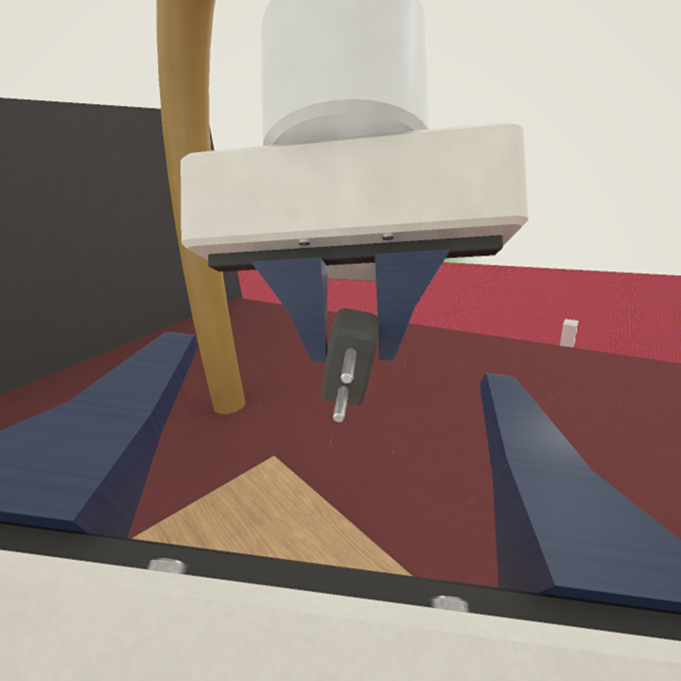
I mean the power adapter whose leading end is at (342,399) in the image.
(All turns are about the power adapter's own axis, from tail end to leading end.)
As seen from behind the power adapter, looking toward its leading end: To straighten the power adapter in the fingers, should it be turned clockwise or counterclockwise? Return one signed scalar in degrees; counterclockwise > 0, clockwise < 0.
-14
